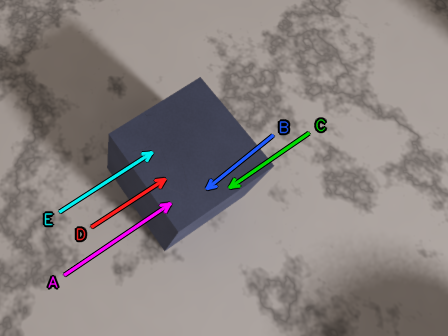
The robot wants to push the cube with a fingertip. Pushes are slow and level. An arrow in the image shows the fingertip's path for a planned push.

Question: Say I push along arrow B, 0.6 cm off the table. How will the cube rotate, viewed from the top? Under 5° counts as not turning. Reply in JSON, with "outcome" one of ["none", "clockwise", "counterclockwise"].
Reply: {"outcome": "clockwise"}
